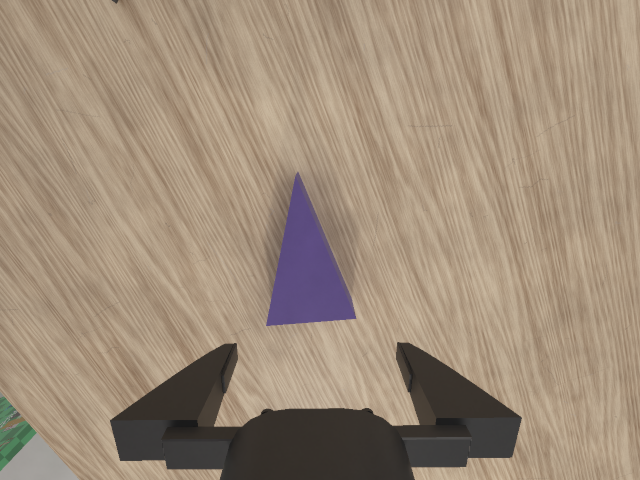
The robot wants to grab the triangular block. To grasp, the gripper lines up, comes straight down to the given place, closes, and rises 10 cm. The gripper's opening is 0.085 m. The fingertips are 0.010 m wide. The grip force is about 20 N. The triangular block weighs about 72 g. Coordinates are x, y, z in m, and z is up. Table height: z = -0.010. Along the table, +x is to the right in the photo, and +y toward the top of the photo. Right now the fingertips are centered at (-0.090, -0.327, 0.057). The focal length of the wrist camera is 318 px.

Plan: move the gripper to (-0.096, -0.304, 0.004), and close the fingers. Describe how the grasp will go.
It's held firmly, and lifts cleanly.

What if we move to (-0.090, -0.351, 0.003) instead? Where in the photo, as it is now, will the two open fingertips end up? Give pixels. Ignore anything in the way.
(258, 330) and (375, 330)

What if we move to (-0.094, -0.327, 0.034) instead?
(239, 326) and (380, 325)

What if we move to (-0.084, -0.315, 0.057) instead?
(247, 331) and (409, 330)

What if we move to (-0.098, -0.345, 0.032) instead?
(236, 349) and (372, 348)

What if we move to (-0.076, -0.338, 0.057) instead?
(265, 367) and (420, 366)
